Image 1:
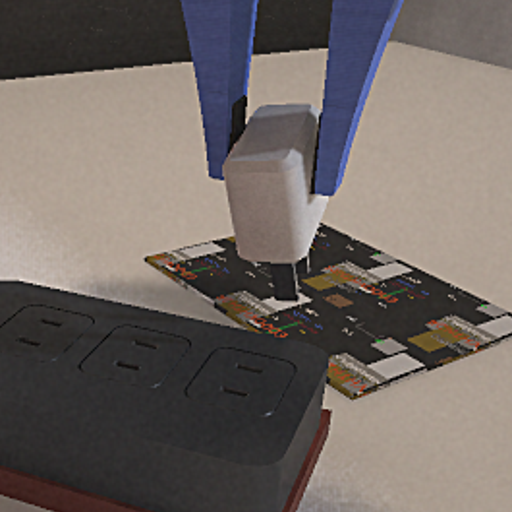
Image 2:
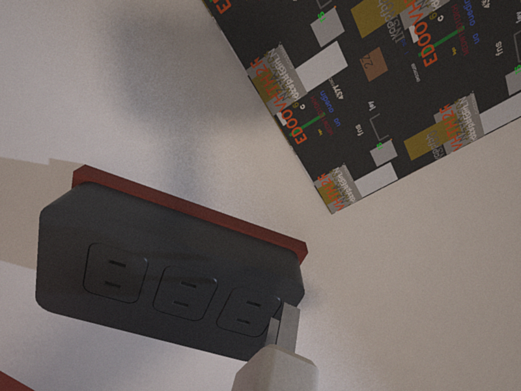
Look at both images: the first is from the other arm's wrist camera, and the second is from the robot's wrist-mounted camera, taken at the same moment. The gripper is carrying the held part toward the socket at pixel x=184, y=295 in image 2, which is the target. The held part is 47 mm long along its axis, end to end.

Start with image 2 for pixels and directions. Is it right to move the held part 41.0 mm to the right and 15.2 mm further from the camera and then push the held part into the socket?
No. That move goes the wrong way. Tilt the held part's back end 12 deg to the right and 12 deg nearer to the camera, pivoting on its tip. Move the held part 41.0 mm to the left and 15.2 mm further from the camera. Then guide it straight in.
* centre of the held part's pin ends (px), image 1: [292, 286]
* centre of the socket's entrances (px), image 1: [136, 354]
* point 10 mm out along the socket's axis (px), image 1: [137, 322]
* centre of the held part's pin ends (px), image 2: [284, 313]
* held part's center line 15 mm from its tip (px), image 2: [276, 356]
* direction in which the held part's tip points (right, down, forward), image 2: [0.24, -0.58, 0.78]
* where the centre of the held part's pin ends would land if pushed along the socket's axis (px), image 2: [281, 279]
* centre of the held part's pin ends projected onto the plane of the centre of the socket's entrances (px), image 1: [286, 341]
